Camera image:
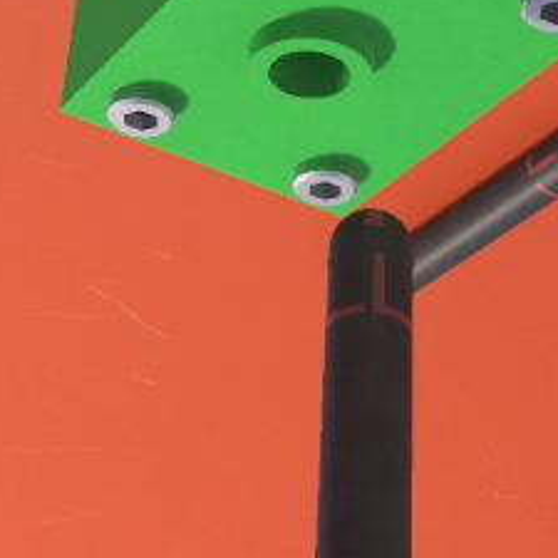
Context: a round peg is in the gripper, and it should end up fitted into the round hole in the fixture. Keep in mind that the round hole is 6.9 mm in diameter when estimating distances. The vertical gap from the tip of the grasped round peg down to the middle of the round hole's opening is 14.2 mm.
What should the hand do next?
Tilt the round peg's back end 6.2° away from the viewer, pivoting on its tip. Shift the round peg 5.6 mm to the left and 1.4 mm away from the viewer. Then slide it straight in.

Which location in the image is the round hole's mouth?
(309, 75)

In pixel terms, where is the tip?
(371, 217)

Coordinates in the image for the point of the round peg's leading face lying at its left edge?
(352, 216)

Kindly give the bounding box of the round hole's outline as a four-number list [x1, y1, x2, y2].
[268, 50, 350, 98]

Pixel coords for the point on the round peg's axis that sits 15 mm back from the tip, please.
(367, 382)

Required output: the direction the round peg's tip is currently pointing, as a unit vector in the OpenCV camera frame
[0.05, -0.76, 0.65]

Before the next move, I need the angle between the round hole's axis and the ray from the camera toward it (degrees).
55.1

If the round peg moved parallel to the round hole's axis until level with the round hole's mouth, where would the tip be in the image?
(377, 68)
